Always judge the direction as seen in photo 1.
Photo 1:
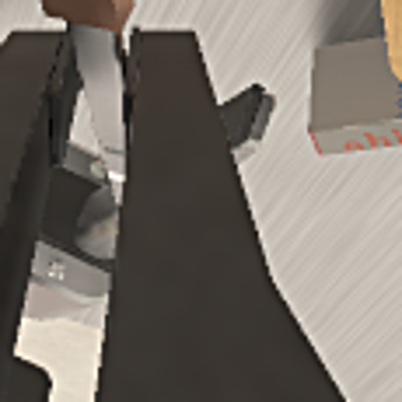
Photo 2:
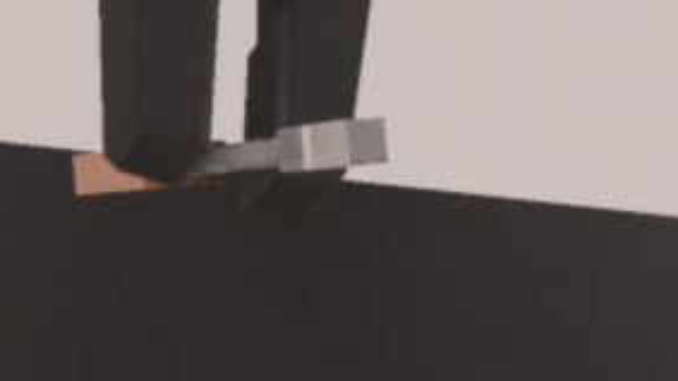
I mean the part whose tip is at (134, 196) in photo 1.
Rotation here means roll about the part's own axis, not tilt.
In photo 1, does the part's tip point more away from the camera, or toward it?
Away
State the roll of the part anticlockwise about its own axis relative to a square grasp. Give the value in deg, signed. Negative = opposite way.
-20
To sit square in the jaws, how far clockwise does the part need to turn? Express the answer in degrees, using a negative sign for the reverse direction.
-20
